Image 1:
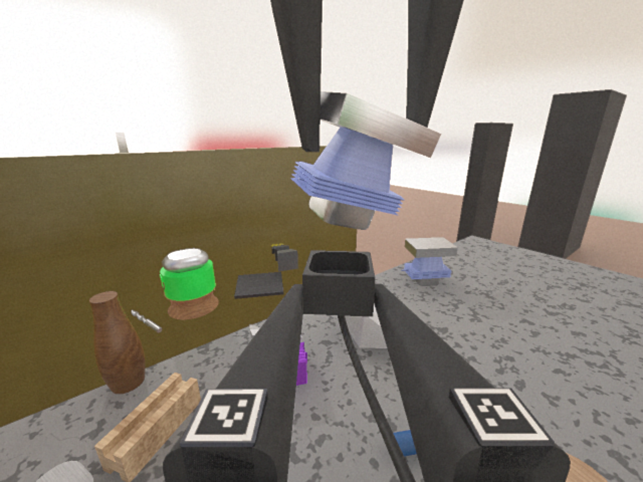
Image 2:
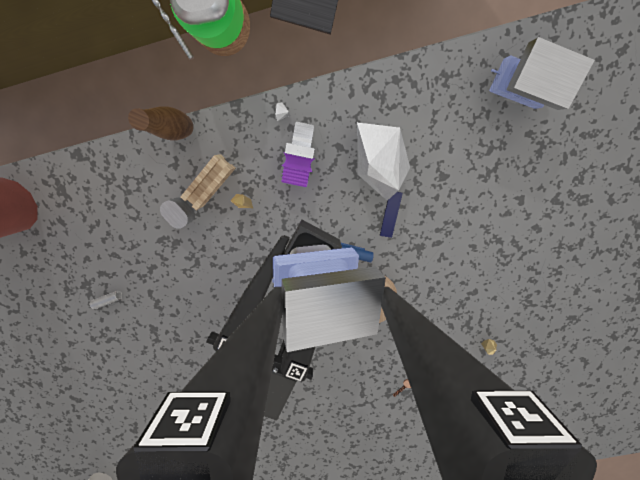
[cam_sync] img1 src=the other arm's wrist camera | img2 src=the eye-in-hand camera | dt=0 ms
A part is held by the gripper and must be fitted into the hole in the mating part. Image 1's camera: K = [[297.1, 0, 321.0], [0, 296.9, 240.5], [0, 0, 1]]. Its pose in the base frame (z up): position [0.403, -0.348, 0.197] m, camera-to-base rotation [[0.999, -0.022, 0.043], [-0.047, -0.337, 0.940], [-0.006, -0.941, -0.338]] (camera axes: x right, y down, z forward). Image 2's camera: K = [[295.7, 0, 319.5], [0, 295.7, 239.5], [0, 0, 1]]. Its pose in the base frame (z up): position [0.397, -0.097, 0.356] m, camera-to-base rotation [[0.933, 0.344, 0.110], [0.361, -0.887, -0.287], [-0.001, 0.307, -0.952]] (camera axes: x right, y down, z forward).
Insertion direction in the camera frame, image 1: [0.01, 0.95, 0.31]
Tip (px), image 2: [309, 263]
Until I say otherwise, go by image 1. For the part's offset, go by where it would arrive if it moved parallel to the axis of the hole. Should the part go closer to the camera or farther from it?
Closer
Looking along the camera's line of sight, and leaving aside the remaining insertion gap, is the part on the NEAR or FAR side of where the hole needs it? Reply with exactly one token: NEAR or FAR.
FAR
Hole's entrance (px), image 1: [339, 262]
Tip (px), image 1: [337, 217]
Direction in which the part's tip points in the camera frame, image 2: [-0.28, -0.43, 0.86]
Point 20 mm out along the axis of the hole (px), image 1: [339, 230]
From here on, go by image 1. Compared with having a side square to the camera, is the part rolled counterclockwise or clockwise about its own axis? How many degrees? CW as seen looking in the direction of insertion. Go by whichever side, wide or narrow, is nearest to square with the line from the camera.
31° counterclockwise
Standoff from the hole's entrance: 27 mm
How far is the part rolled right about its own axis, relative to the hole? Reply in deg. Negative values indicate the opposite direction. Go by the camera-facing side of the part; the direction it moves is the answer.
29
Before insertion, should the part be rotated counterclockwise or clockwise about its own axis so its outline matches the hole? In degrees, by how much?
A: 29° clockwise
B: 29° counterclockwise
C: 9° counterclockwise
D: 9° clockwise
A
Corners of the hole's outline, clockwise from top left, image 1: [313, 251], [367, 252], [370, 274], [306, 272]
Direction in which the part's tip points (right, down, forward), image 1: [-0.31, 0.89, 0.34]
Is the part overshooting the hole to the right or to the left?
left
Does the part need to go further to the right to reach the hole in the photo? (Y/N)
Y
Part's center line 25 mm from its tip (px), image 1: [352, 176]
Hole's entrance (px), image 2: [310, 256]
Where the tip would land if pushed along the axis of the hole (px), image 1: [337, 259]
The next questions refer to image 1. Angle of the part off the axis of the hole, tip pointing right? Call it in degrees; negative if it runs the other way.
-18
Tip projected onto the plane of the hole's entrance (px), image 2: [310, 252]
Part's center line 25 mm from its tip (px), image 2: [318, 281]
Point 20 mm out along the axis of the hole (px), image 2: [309, 265]
